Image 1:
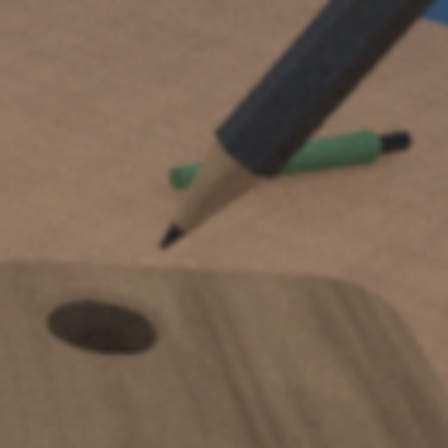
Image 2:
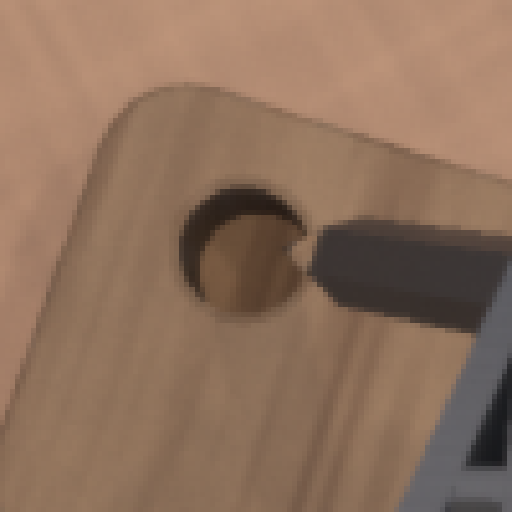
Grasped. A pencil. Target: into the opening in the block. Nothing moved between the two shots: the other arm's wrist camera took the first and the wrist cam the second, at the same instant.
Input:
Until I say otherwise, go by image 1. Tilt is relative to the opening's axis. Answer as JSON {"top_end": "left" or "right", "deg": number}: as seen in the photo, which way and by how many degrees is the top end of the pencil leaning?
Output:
{"top_end": "right", "deg": 28}
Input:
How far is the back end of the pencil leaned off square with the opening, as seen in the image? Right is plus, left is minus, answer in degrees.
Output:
28°
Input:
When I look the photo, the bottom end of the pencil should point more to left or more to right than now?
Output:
right
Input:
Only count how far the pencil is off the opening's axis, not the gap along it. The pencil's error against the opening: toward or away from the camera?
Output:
Away
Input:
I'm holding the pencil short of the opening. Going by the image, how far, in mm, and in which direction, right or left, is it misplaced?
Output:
5.9 mm, right
